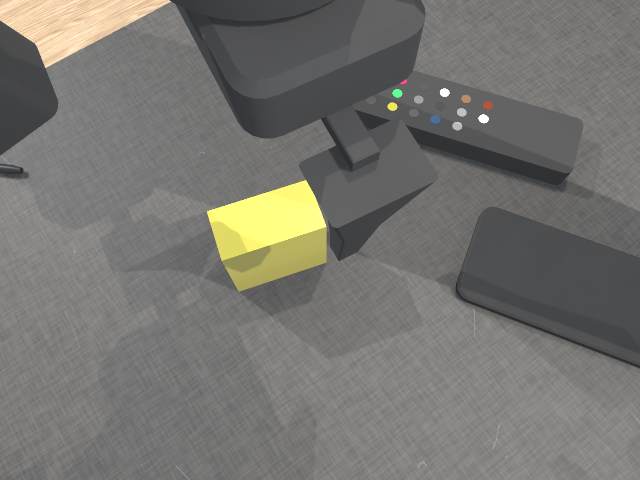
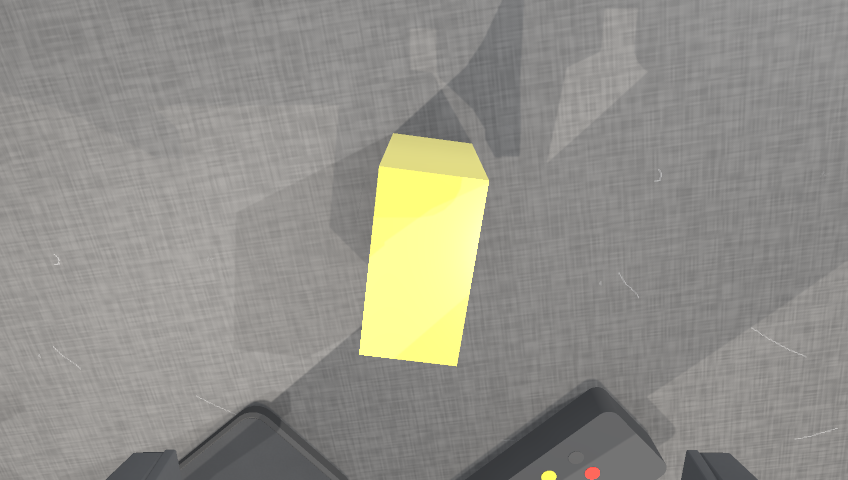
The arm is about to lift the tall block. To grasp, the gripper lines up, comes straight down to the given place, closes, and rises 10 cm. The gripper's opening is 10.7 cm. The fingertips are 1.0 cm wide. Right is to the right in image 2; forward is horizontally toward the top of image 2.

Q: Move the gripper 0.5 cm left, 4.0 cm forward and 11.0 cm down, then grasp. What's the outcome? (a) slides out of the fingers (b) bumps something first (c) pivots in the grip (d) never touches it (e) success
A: e

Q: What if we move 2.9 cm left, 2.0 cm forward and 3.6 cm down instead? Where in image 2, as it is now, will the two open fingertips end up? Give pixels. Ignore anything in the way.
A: (119, 307) and (523, 306)
